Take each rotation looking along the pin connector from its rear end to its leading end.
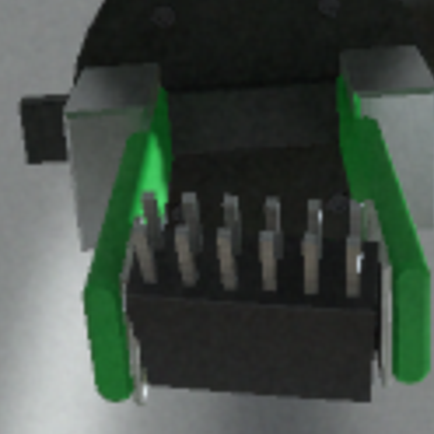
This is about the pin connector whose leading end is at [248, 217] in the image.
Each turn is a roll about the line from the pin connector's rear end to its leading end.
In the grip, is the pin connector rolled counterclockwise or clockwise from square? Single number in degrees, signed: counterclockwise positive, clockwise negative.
9.2

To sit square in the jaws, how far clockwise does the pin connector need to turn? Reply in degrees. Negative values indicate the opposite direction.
9.2
